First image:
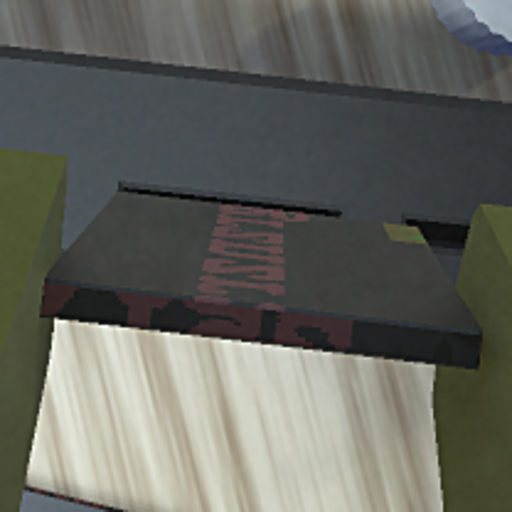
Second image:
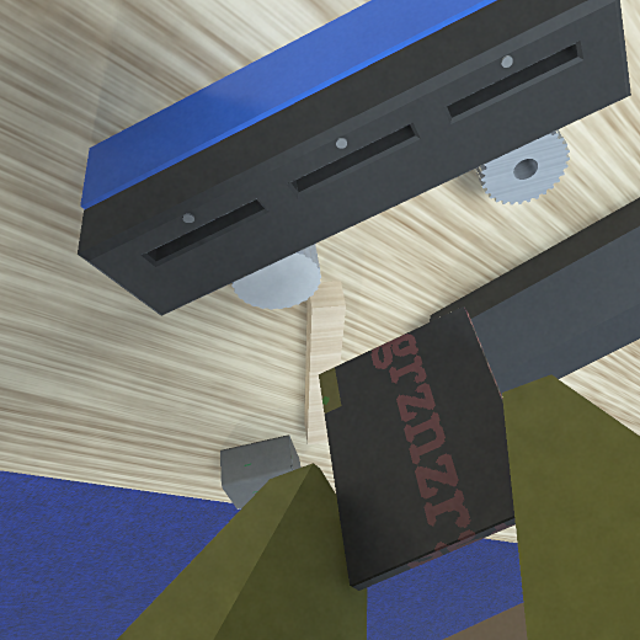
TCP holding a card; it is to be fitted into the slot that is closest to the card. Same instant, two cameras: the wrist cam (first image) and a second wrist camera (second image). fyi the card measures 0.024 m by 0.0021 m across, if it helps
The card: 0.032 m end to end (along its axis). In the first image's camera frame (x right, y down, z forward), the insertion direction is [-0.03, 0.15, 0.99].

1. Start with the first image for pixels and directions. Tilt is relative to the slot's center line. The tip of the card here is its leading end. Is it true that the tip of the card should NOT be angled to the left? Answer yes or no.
no
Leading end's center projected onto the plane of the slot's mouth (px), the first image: (251, 196)
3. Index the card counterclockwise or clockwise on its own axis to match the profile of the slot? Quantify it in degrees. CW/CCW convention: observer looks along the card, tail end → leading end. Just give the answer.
0 degrees
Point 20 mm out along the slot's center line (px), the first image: (234, 225)
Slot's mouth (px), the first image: (231, 212)
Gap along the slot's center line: 40.5 mm
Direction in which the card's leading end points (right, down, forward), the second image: [-0.24, -0.68, 0.69]
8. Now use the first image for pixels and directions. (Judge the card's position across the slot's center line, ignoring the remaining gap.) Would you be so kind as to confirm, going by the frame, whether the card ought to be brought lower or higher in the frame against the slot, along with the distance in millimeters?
Lower, 1.7 mm
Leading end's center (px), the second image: (392, 343)
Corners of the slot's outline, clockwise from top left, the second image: (291, 184), (410, 126), (416, 137), (298, 194)
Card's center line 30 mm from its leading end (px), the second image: (444, 533)
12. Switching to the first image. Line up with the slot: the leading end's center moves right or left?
Left
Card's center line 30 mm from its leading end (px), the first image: (260, 315)
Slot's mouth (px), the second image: (353, 161)
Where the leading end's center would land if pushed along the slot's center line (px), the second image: (348, 173)
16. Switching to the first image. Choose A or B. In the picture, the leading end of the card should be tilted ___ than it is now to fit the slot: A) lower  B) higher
A
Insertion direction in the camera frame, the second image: [-0.24, -0.76, 0.61]
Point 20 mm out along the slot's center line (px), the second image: (373, 235)
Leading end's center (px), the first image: (265, 221)
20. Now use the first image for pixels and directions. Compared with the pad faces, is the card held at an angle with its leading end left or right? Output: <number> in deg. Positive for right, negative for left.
4
